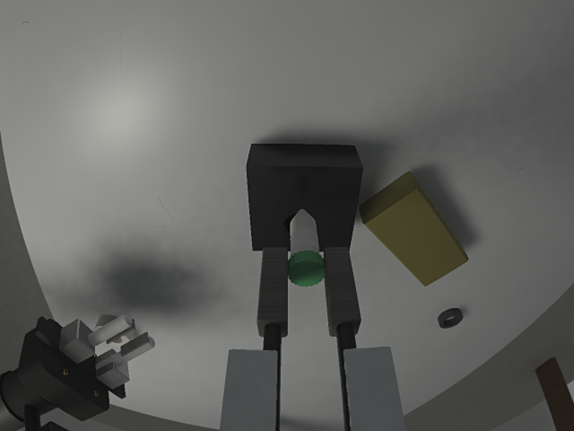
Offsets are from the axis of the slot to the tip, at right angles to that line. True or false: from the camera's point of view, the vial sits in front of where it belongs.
True

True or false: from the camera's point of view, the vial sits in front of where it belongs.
True

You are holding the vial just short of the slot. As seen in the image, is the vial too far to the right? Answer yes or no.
Yes

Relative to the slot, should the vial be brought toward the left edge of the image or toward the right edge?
It should be brought toward the left edge.

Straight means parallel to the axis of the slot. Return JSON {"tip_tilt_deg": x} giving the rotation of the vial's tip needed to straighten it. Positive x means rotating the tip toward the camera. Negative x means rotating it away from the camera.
{"tip_tilt_deg": 2}
